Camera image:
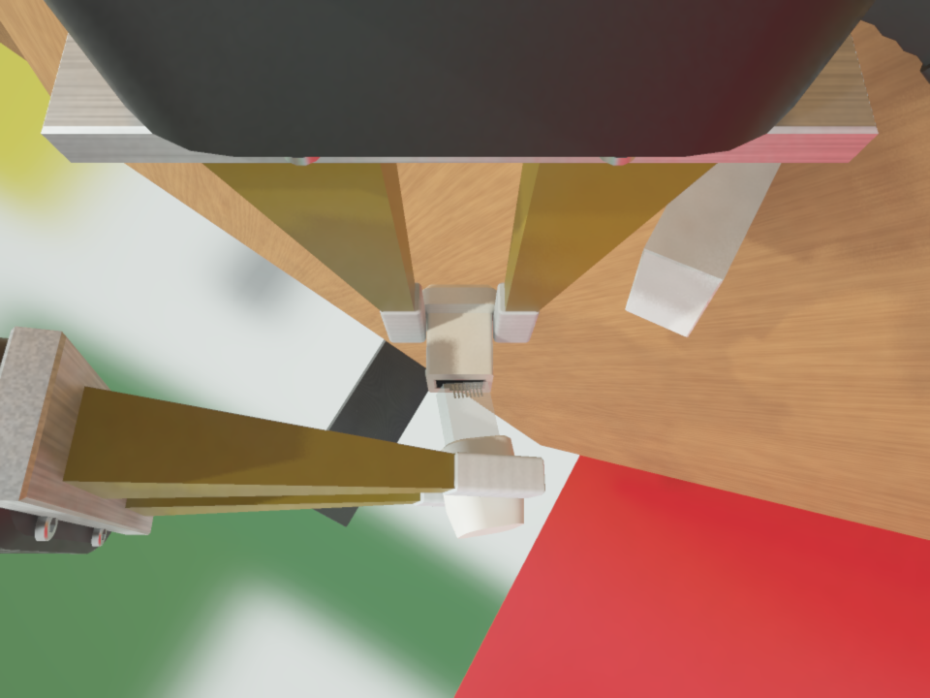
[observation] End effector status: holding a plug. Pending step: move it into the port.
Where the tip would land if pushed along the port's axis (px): [461, 382]
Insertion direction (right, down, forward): [0.00, -0.94, 0.34]
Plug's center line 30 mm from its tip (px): [486, 509]
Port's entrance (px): [459, 384]
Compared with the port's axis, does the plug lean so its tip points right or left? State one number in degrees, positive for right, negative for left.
-10.7
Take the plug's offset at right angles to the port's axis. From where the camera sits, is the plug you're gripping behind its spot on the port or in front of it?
In front
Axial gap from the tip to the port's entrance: 1.4 mm
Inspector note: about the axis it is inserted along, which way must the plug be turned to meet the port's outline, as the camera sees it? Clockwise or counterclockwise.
counterclockwise
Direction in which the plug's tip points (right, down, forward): [-0.19, -0.90, 0.39]
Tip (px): [461, 387]
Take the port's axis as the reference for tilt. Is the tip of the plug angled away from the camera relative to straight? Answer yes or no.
yes
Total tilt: 11.3°
